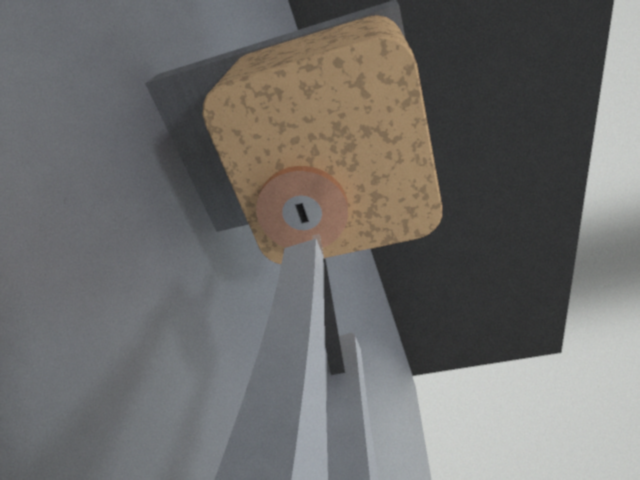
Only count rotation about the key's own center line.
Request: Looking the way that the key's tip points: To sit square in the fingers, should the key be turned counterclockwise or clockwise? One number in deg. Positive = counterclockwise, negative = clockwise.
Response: +11
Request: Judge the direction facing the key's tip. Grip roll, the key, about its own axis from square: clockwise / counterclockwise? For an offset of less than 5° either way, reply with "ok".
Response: counterclockwise
